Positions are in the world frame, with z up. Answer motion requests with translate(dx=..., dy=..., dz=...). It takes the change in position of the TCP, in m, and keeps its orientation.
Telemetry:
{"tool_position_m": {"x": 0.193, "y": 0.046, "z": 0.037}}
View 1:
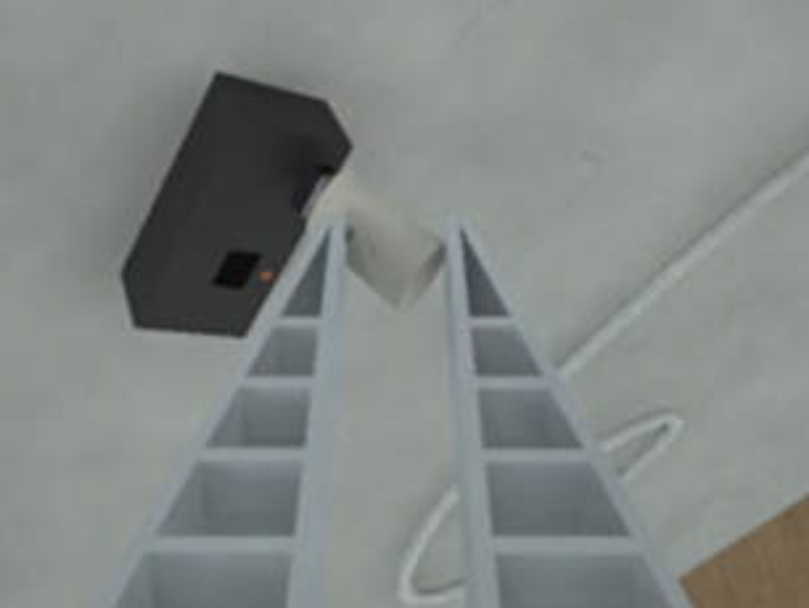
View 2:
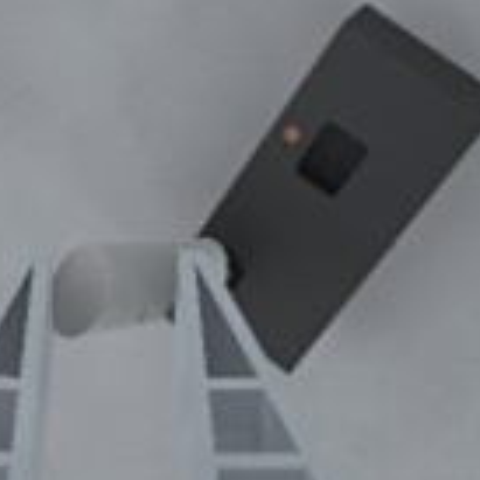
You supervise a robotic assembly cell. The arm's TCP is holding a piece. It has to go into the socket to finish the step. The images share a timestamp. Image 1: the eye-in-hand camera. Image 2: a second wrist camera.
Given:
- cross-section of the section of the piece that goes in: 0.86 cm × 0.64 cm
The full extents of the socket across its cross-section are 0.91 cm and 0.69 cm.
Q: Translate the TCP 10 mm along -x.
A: translate(dx=-0.010, dy=0.000, dz=0.000)
